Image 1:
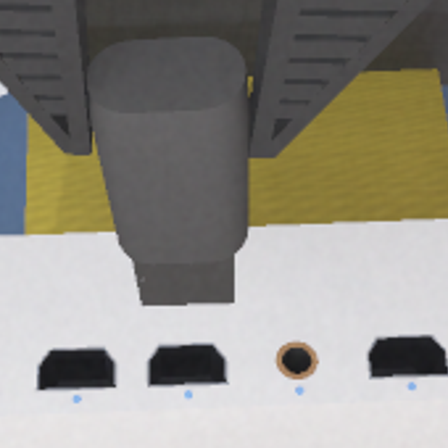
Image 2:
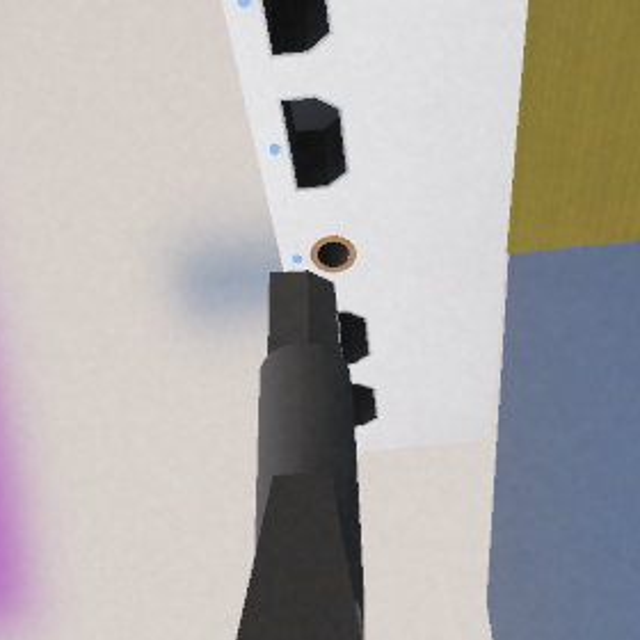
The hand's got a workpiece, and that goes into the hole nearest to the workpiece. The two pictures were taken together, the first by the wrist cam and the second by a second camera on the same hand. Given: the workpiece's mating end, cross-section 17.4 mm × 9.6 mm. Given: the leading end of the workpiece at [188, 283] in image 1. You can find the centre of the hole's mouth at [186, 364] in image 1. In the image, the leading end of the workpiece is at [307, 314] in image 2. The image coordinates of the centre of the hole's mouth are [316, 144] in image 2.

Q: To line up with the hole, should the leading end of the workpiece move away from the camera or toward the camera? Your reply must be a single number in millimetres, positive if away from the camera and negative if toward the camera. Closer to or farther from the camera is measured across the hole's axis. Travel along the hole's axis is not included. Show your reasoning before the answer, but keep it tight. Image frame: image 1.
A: Image 1: tip at [188, 283], hole at [186, 364]
Image 2: tip at [307, 314], hole at [316, 144]
Let g be the gap along the axis, d the offset away from image 1's camera, and s the offset to the right in image 1
s ≈ -0.1 mm
In image 1 it looks 15.4 mm out along the axis: 0.43 g + 0.9 d = 15.4
In image 2 it looks 24.0 mm out along the axis: 0.57 g - 0.03 d + 0.82 s = 24.0
Solving: g = 42.1 mm, d = -3.0 mm
Answer: 3.0
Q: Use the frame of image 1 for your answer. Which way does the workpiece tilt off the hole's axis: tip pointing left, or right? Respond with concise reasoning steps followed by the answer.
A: Tip at [188, 283]
50 mm back along its center line: [168, 103]
If it were straight, that would be at [191, 99]
The difference has a component of 22.9 px left
At about 7.21 px/mm, that's 22.9 / 7.21 = 3.2 mm
Its back end leans asin(3.2 / 50) = 4° that way, so its tip points right
Answer: Right
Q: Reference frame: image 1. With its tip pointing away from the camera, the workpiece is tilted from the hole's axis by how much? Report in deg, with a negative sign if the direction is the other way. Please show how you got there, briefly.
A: Tip at [188, 283]
50 mm back along its center line: [168, 103]
If it were straight, that would be at [191, 99]
The difference has a component of 3.4 px toward the camera
At about 5.78 px/mm, that's 3.4 / 5.78 = 0.6 mm
Its back end leans asin(0.6 / 50) = 1° that way, so its tip points away from the camera
Answer: 1
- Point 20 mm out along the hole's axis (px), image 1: [187, 324]
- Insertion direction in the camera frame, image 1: [0.02, 0.37, 0.93]
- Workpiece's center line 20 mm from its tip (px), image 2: [309, 409]
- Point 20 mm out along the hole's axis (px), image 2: [320, 219]
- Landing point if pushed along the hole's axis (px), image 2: [301, 144]
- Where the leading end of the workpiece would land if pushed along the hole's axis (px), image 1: [186, 375]
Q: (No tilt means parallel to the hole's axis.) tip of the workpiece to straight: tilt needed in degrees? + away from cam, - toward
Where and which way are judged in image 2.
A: -4°
